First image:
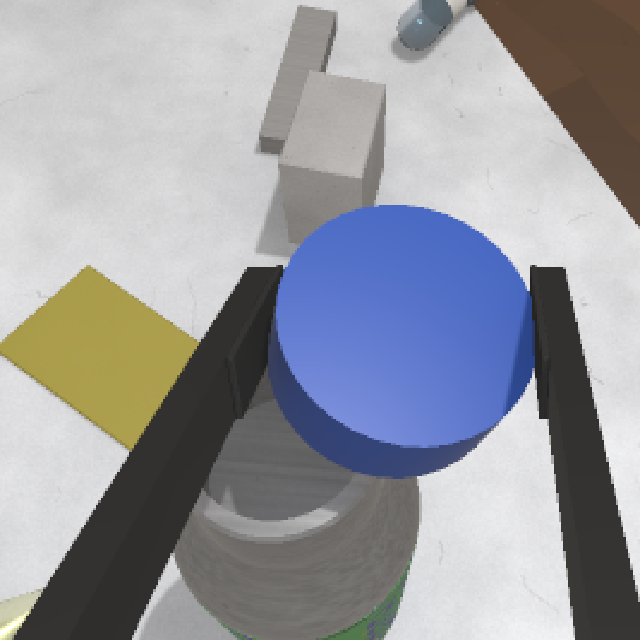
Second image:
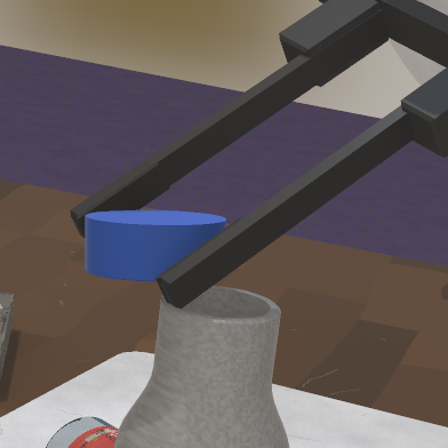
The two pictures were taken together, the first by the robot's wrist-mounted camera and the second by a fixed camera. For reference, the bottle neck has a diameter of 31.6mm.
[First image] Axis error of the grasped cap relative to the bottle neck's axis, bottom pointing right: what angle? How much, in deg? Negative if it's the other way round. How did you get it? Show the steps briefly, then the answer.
Bottom at (391, 359)
10 mm back along its center line: (406, 331)
If it were straight, that would be at (393, 329)
The difference has a component of 12.1 px right
At about 7.13 px/mm, that's 12.1 / 7.13 = 1.7 mm
Its top leans asin(1.7 / 10) = 10° that way, so its bottom points left
=> -10
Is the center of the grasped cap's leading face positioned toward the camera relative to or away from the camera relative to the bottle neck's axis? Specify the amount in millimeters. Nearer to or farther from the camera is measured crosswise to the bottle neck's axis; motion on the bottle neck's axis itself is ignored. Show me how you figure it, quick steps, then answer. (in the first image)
The first image: bottom at (391, 359), bottle neck at (279, 431)
The second image: bottom at (156, 271), bottle neck at (221, 302)
Let g be the gap along the axis, d the offset away from the first image's camera, and s the offset to the right in the first image
s ≈ 17.2 mm
In the first image it looks 5.7 mm out along the axis: 0.35 g + 0.92 d - 0.19 s = 5.7
In the second image it looks 6.0 mm out along the axis: 0.96 g - 0.21 d + 0.2 s = 6.0
Solving: g = 4.4 mm, d = 8.1 mm
=> away, 8.1 mm
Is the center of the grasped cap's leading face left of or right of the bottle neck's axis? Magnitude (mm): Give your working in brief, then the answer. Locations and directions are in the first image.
Bottom at (391, 359), bottle neck at (279, 431)
Gap along the axis ≈ 4.5 mm
Pushed straight on, it lands at (390, 371)
Its miss has a component of 115.4 px right
Scale that way ≈ 6.72 px/mm
Offset = 115.4 / 6.72 = 17.2 mm
=> right, 17.2 mm
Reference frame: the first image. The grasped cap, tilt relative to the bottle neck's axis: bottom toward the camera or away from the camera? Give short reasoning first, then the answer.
Bottom at (391, 359)
10 mm back along its center line: (406, 331)
If it were straight, that would be at (393, 329)
The difference has a component of 1.8 px toward the camera
At about 6.42 px/mm, that's 1.8 / 6.42 = 0.3 mm
Its top leans asin(0.3 / 10) = 2° that way, so its bottom points away from the camera
=> away
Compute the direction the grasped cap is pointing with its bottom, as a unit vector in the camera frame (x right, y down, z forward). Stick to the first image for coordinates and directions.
[-0.30, 0.47, 0.83]
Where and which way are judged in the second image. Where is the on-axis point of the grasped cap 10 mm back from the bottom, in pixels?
(156, 234)
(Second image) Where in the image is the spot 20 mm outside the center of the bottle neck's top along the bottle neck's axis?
(230, 230)
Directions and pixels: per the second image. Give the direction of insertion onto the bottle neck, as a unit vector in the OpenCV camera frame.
[-0.18, 0.94, 0.29]
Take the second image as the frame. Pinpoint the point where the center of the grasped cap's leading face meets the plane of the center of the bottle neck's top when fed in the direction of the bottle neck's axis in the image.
(154, 287)
